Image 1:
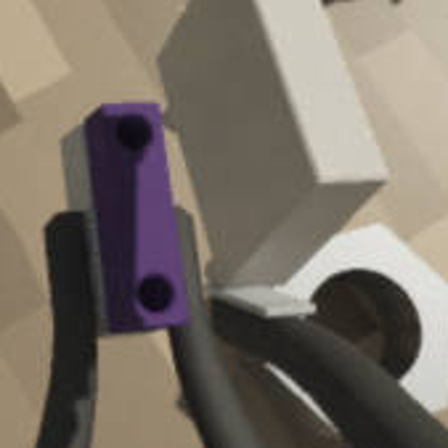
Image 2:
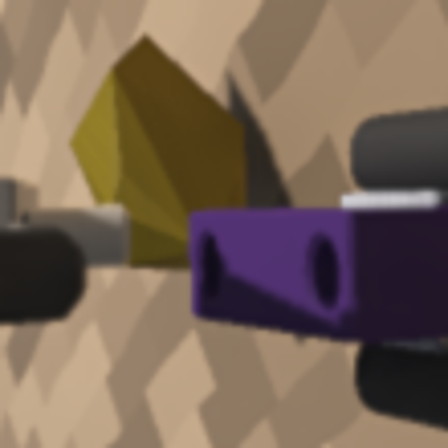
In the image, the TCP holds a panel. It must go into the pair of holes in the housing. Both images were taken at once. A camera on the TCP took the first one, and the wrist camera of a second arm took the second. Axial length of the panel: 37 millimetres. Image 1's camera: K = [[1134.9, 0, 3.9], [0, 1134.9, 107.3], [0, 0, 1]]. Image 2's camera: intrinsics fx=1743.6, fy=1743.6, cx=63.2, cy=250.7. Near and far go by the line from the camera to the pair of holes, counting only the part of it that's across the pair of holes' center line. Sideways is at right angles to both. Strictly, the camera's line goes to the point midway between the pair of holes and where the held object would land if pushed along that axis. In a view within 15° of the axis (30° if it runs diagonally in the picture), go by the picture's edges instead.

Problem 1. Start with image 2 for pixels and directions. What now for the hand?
Swing the panel's rear end 17° to the near side, pivoting on its leading end. Move the panel 3.3 mm toward the bottom of the picture. Then guide it straight in.

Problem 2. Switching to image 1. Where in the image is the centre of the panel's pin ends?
(195, 196)

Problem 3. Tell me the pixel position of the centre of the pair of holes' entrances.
(145, 211)

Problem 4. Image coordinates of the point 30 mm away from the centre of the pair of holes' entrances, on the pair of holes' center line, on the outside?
(230, 168)

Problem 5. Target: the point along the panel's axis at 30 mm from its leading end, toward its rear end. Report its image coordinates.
(281, 77)

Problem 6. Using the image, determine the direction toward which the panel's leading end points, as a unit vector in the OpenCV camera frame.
[-0.21, 0.54, 0.81]

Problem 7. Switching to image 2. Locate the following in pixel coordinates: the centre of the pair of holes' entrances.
(260, 270)

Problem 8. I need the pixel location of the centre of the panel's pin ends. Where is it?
(129, 234)

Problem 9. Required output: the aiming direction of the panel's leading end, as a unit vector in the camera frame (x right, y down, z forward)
[1.00, -0.02, -0.03]

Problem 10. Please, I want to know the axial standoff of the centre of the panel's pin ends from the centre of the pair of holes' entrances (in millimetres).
11.1 mm

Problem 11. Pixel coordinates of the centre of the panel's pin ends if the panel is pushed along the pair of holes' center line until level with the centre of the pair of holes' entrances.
(259, 229)

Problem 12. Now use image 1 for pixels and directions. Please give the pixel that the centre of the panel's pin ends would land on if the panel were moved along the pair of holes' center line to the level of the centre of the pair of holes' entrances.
(165, 210)
